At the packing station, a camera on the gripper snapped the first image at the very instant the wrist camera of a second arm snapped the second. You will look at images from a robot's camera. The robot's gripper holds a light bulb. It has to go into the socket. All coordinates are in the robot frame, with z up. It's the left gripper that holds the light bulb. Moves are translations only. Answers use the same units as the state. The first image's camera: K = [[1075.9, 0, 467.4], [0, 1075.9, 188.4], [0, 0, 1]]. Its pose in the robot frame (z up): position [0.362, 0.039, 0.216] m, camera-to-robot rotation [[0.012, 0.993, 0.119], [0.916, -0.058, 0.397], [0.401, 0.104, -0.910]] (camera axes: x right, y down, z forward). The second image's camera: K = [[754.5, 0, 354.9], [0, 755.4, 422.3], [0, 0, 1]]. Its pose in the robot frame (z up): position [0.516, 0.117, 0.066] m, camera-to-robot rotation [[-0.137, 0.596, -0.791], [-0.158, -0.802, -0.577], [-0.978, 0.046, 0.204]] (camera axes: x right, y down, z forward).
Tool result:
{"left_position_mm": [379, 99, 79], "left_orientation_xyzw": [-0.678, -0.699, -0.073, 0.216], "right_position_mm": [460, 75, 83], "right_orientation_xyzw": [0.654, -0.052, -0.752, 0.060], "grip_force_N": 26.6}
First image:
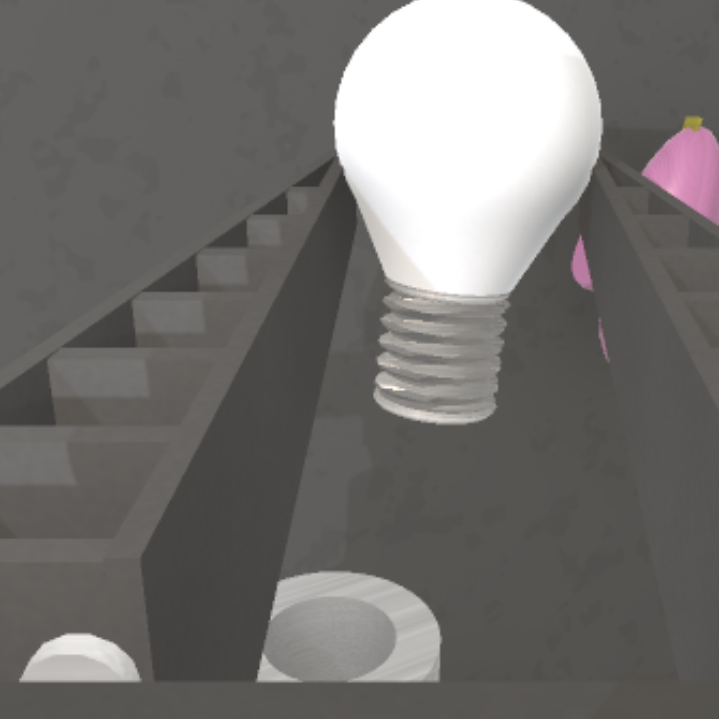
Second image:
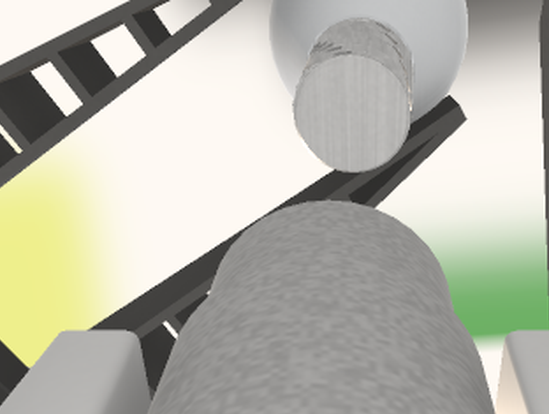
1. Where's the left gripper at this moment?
[379, 99, 79]
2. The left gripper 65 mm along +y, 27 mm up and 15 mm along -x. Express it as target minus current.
[-15, 65, 27]
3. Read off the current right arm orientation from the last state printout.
[0.654, -0.052, -0.752, 0.060]
